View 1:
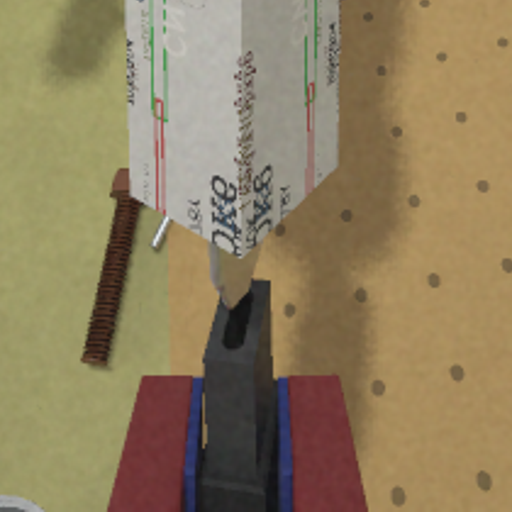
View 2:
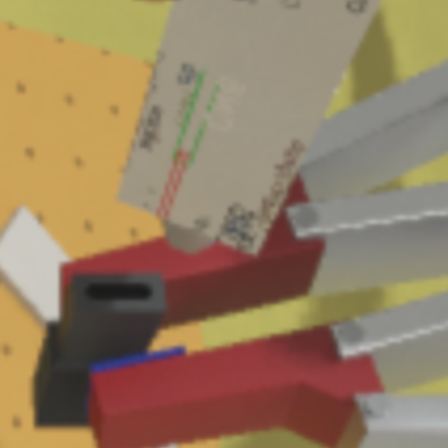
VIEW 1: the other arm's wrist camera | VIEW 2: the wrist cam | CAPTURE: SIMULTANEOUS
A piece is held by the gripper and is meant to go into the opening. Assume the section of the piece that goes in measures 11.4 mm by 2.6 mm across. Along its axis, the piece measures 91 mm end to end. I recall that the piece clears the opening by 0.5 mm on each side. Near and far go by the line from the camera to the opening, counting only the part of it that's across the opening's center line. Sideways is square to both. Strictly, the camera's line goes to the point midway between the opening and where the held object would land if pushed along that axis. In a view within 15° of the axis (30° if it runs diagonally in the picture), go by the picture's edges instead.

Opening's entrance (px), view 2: x=118, y=291
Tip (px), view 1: x=237, y=298
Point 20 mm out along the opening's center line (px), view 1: x=234, y=205
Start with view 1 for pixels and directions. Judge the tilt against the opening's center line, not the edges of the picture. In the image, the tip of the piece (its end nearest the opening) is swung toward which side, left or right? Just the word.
left
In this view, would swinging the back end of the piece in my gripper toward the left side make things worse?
No
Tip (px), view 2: x=181, y=247
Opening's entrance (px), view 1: x=238, y=317
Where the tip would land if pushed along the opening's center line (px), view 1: x=239, y=367
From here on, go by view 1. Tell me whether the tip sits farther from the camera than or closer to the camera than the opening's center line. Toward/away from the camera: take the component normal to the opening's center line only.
Closer
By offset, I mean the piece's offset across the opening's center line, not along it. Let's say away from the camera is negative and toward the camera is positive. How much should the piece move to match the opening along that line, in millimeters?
-9 mm
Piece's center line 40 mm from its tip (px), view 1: x=236, y=45
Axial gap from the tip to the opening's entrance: 12 mm
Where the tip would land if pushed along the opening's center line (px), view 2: x=167, y=282
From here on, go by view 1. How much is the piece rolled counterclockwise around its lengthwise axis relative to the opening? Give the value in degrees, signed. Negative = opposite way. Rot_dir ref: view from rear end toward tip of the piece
-27
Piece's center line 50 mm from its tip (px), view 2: x=259, y=46
